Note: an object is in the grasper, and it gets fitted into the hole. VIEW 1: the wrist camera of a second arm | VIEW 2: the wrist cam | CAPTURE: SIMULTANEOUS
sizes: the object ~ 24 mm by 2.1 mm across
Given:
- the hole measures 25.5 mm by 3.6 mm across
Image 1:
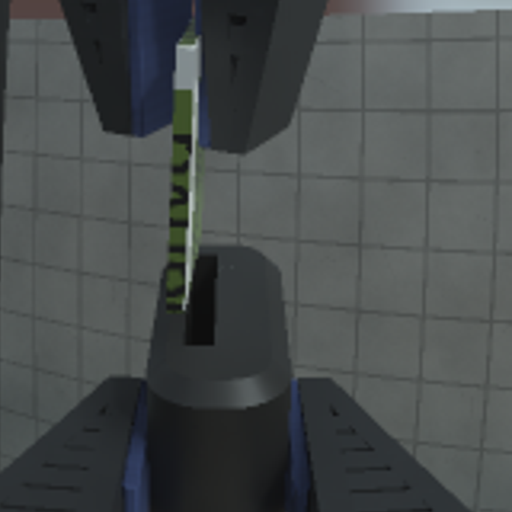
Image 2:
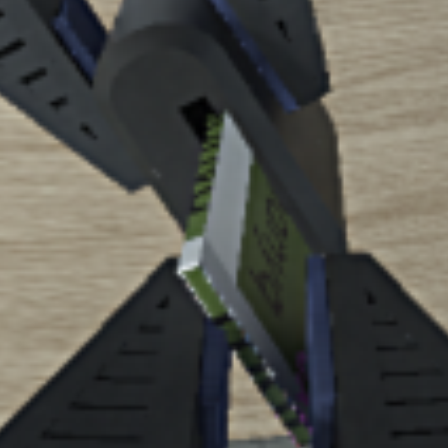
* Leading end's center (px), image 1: (185, 271)
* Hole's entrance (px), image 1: (202, 296)
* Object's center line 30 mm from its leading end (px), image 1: (194, 43)
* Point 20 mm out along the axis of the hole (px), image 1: (201, 150)
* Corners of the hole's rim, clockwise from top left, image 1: (191, 254), (217, 255), (214, 345), (183, 345)
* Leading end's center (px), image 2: (267, 195)
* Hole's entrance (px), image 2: (248, 187)
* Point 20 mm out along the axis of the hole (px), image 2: (242, 273)
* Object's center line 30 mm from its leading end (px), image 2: (252, 349)
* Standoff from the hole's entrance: 3.1 mm
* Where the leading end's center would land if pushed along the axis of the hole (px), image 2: (267, 183)
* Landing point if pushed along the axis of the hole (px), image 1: (185, 293)
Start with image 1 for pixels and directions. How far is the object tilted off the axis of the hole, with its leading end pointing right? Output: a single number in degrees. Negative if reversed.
-2.6
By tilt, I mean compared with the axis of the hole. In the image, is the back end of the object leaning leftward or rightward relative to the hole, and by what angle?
Rightward, 2.6°
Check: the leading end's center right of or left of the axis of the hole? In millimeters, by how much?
Left, 2.1 mm
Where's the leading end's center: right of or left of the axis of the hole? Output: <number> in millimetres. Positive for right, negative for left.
-2.1
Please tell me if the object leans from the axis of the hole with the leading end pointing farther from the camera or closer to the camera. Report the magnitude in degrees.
Closer, 0.9 degrees
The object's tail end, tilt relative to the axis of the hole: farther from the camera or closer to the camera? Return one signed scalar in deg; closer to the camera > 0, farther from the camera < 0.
-0.9
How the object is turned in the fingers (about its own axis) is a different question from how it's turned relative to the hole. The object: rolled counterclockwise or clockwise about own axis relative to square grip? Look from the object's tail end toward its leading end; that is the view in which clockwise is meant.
Counterclockwise
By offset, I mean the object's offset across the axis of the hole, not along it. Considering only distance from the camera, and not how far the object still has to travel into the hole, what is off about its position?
It is too far from the camera
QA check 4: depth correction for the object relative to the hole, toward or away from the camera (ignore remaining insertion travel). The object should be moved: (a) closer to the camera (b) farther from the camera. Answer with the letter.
a
